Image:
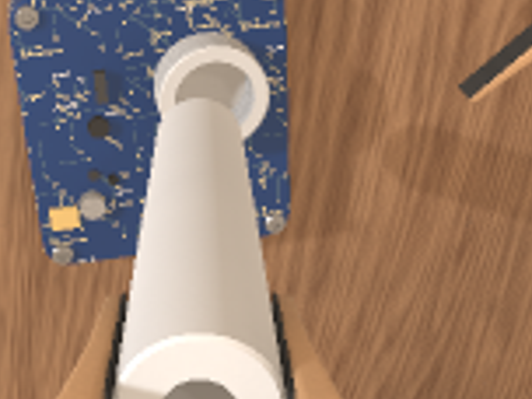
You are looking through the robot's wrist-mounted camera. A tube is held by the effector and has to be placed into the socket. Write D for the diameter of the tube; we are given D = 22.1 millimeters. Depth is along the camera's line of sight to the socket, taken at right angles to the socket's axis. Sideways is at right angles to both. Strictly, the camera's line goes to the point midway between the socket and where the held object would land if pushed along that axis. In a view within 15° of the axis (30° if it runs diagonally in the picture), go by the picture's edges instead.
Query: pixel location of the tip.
[199, 139]
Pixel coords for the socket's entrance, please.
[215, 100]
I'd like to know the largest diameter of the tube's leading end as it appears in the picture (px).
85 px
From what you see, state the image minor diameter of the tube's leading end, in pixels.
82 px
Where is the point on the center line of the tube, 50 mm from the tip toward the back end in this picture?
[199, 201]
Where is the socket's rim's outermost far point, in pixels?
[229, 133]
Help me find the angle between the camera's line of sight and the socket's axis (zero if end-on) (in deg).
26°
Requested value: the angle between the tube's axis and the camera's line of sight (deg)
15°
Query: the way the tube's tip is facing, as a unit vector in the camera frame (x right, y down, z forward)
[0.00, -0.31, 0.95]
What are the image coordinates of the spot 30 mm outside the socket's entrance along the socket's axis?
[237, 146]
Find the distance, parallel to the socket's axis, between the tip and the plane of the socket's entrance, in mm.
22.7 mm
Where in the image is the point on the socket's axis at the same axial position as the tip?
[231, 134]
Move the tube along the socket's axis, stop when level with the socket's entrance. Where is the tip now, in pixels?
[185, 105]
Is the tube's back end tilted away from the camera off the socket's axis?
No
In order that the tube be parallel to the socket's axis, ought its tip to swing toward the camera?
Yes
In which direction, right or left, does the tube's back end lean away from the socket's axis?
Left
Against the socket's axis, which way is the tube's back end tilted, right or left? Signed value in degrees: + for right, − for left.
-5
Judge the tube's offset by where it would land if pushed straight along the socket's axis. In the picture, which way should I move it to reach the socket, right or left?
right
